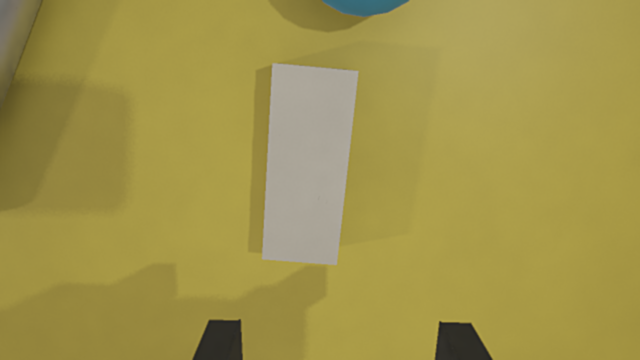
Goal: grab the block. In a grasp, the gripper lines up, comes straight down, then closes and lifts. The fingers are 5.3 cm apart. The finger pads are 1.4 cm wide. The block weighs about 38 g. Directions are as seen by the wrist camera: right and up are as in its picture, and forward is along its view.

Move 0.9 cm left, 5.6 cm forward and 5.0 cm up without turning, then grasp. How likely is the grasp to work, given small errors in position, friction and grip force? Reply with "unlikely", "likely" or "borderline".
likely

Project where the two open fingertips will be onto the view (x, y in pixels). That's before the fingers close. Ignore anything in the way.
(247, 165) and (375, 167)

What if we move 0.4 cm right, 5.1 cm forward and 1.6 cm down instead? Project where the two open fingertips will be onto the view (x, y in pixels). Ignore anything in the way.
(277, 327) and (409, 329)

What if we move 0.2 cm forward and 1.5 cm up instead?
(243, 283) and (434, 285)

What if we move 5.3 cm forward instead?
(268, 288) and (398, 289)
